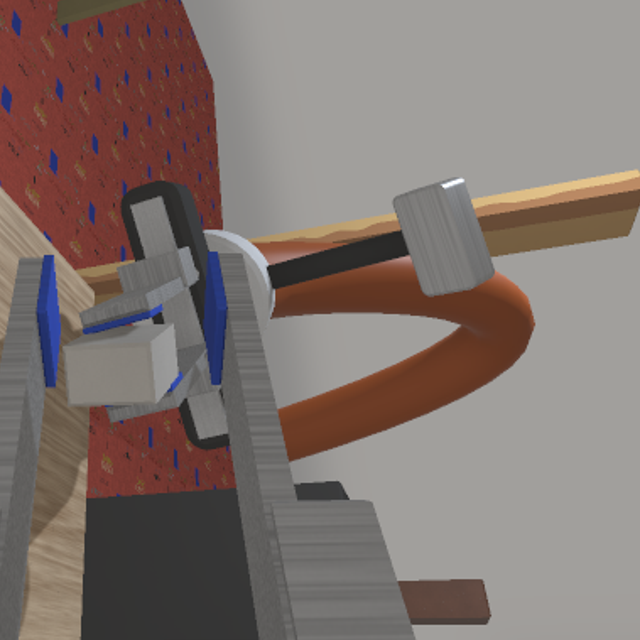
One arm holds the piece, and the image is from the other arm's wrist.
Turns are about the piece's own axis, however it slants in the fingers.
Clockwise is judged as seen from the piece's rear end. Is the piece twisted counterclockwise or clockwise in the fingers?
Counterclockwise
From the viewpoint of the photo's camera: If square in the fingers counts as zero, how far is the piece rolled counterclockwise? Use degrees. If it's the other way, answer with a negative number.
-11
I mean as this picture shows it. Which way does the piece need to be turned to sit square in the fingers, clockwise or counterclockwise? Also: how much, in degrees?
Counterclockwise, 11 deg
